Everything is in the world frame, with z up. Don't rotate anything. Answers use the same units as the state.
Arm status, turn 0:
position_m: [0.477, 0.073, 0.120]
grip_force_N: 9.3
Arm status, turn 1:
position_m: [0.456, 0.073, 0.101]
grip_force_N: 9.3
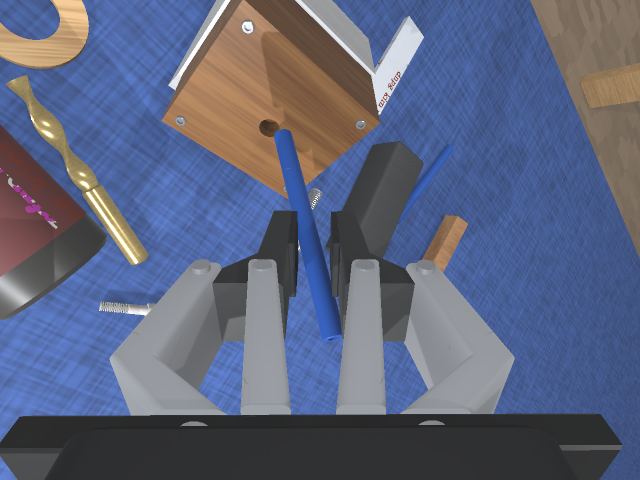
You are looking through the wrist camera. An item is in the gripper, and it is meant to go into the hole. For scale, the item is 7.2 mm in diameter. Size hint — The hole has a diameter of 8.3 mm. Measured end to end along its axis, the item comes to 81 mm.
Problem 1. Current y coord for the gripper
0.073 m

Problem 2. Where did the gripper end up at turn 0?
[0.477, 0.073, 0.120]

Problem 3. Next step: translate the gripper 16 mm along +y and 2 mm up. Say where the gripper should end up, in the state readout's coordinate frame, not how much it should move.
[0.456, 0.089, 0.103]
